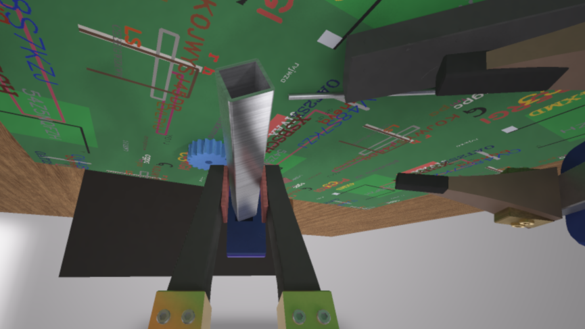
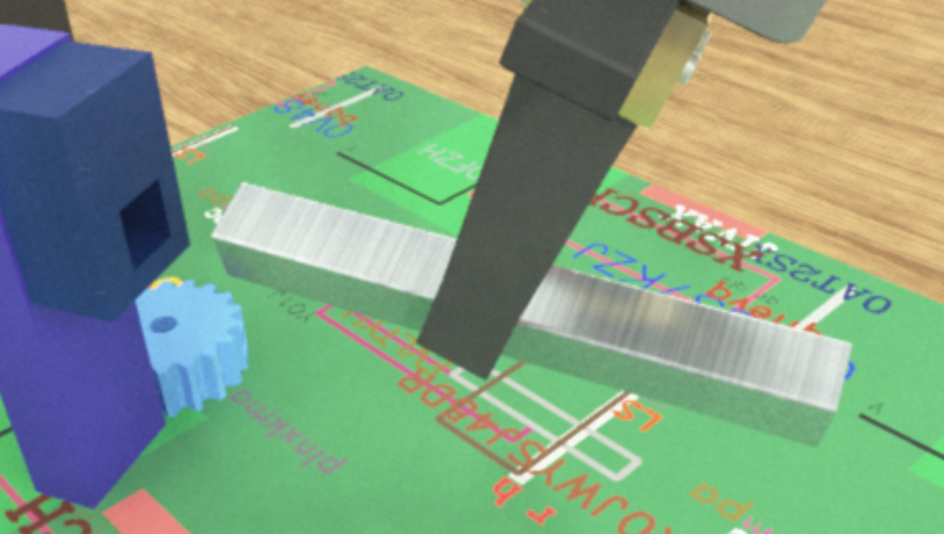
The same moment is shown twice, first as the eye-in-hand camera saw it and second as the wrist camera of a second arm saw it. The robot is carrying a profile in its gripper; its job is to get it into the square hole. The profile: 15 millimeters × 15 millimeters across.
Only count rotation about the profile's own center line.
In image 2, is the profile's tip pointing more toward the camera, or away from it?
Away
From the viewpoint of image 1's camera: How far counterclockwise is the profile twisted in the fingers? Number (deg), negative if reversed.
20
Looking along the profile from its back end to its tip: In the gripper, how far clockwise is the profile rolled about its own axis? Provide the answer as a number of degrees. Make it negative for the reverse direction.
-20
